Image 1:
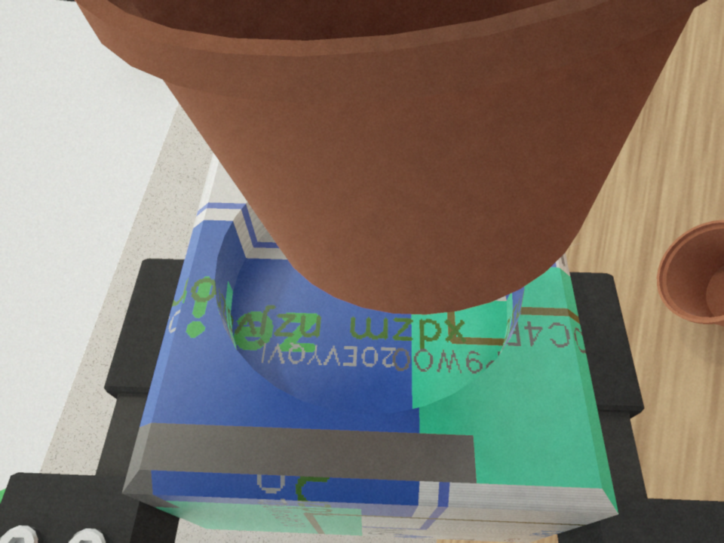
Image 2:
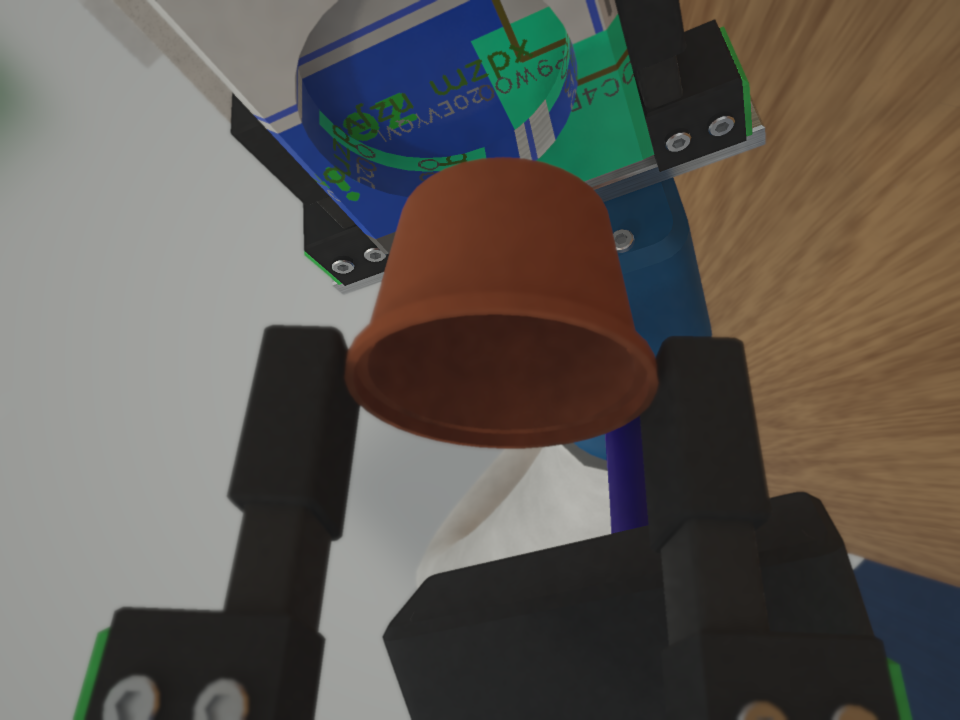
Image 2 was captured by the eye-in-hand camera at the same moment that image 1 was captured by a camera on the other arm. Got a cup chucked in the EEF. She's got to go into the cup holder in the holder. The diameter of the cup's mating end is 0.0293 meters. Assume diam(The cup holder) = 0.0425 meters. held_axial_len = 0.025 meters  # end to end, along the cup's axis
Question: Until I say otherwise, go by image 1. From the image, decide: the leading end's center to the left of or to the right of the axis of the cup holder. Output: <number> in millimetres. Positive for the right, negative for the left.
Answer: 5.2

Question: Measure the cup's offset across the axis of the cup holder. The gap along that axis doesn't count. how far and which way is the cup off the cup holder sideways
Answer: 5.2 mm right

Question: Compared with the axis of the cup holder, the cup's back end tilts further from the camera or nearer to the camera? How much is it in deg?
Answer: Further, 3°

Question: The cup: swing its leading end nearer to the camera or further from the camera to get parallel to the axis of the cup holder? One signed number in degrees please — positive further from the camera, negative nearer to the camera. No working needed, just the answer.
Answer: 3

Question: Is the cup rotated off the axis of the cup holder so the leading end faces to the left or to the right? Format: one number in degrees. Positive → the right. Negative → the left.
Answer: 9

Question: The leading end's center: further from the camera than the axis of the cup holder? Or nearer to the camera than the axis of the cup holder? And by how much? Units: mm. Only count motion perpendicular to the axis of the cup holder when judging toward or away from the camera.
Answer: Nearer, 5.7 mm

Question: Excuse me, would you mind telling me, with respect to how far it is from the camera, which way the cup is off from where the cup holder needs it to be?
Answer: Too near the camera
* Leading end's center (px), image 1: (421, 180)
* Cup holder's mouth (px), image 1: (369, 262)
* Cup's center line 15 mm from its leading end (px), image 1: (409, 26)
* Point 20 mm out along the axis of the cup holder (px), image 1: (370, 158)
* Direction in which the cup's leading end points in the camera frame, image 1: [0.15, 0.58, 0.80]
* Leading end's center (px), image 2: (504, 234)
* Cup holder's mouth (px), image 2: (439, 102)
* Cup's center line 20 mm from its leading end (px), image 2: (501, 358)
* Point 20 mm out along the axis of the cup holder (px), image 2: (452, 202)
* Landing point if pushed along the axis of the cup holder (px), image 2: (483, 117)
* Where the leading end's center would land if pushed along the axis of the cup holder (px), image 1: (405, 300)

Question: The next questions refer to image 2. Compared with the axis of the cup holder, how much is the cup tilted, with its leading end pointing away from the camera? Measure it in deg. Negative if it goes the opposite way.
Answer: 1

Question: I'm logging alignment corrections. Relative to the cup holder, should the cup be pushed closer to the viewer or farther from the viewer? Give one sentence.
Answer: It should be pushed closer to the viewer.
